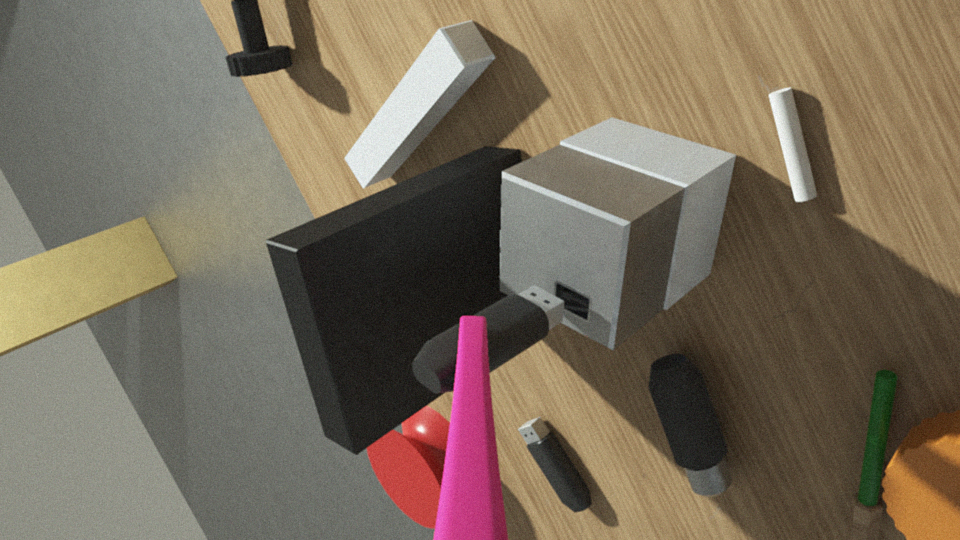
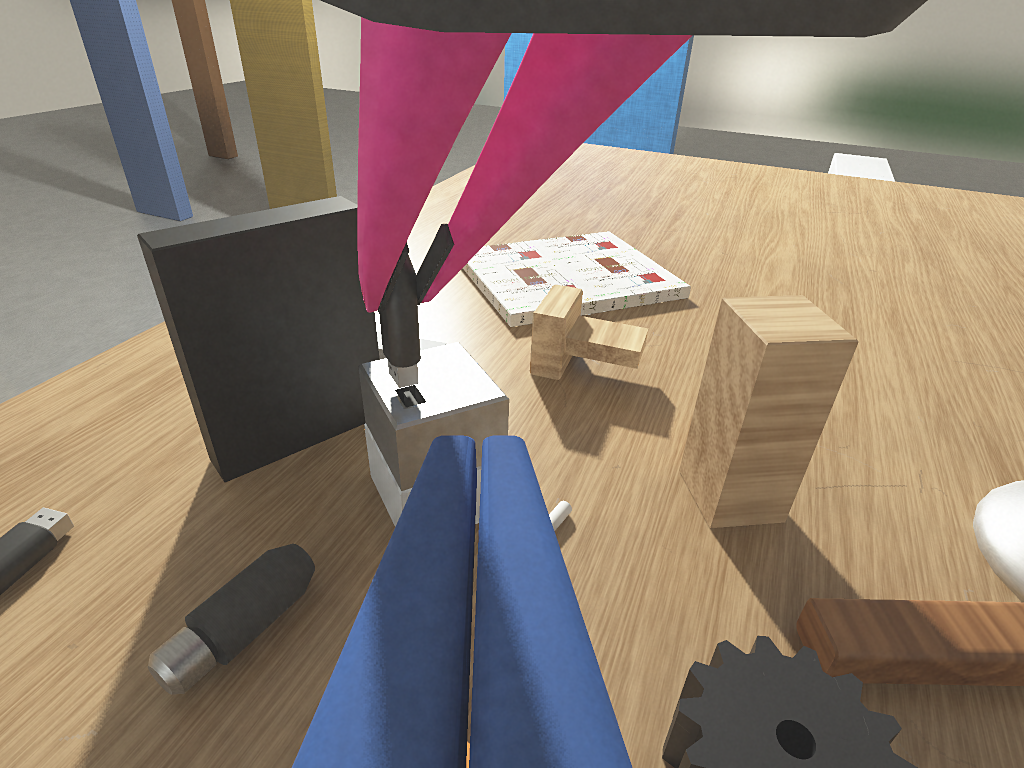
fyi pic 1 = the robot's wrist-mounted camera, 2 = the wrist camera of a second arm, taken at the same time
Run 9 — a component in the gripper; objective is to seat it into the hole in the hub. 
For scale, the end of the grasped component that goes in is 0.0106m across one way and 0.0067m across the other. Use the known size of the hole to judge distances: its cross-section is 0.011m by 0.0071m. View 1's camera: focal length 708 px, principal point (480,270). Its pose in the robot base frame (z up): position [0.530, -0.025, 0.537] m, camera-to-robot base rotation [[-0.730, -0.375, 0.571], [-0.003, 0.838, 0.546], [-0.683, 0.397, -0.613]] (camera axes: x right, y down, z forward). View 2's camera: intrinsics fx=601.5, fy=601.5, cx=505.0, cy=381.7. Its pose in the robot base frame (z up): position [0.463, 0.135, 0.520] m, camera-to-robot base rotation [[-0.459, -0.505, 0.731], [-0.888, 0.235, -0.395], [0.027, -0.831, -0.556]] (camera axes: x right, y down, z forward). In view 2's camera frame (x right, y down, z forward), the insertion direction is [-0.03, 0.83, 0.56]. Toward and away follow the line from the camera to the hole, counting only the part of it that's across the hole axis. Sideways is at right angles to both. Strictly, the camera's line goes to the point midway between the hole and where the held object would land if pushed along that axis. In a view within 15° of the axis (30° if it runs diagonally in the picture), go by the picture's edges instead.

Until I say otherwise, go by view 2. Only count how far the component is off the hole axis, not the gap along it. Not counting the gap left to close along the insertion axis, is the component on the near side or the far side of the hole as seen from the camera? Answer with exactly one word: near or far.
far
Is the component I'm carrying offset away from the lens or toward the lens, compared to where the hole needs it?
It's offset away from the lens.
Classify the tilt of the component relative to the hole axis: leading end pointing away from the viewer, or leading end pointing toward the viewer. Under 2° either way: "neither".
toward
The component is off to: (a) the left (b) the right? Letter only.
a
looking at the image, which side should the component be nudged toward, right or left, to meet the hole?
right
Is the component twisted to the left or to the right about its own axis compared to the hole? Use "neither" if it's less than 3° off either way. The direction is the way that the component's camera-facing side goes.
neither
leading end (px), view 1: (548,302)
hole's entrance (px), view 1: (571,301)
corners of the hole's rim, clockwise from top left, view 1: (556,282), (589,298), (587,320), (554,303)
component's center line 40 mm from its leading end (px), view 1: (437,369)
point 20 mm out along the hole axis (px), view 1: (523,335)
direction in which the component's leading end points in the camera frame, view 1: [0.71, -0.37, 0.59]
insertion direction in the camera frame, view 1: [0.68, -0.40, 0.61]
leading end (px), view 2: (403,378)
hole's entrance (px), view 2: (410,396)
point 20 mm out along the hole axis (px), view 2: (406,342)
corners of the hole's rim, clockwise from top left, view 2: (394,390), (415,384), (426,402), (405,407)
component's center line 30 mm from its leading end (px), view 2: (396,293)
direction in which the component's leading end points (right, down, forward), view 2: [-0.02, 0.86, 0.52]
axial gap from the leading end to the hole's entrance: 4.2 mm
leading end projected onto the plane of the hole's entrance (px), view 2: (404,389)
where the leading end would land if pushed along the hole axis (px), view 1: (558,296)
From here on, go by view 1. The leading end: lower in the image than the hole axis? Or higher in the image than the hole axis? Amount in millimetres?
higher, 3.2 mm
